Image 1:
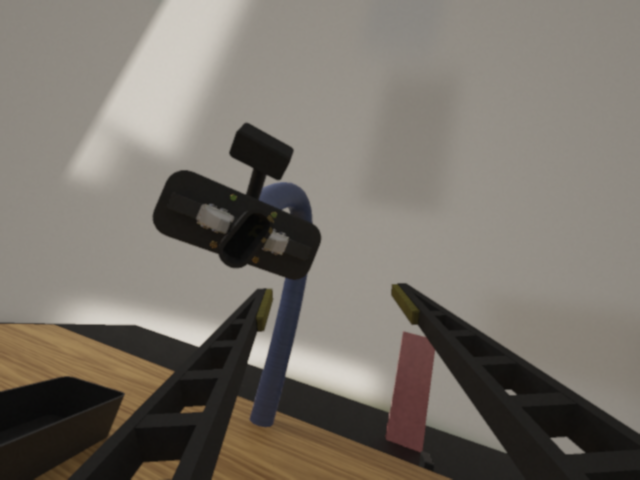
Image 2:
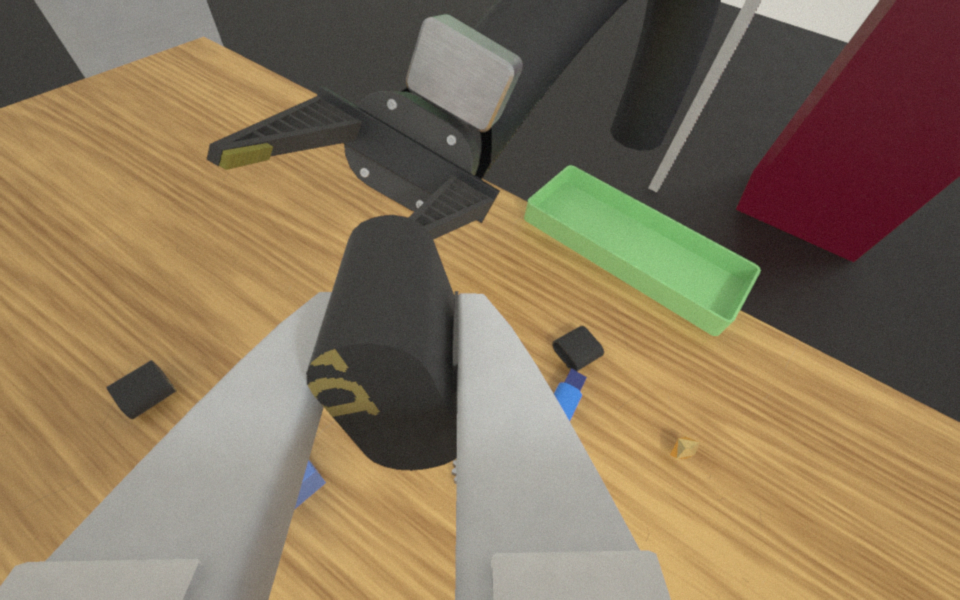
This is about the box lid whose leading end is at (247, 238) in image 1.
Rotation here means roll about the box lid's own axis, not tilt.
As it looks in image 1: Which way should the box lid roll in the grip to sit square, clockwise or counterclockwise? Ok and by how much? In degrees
Counterclockwise, 16.0 deg
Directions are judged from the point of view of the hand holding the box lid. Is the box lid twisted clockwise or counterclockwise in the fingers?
Counterclockwise
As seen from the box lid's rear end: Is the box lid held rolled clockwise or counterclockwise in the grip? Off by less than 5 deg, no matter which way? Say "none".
Counterclockwise
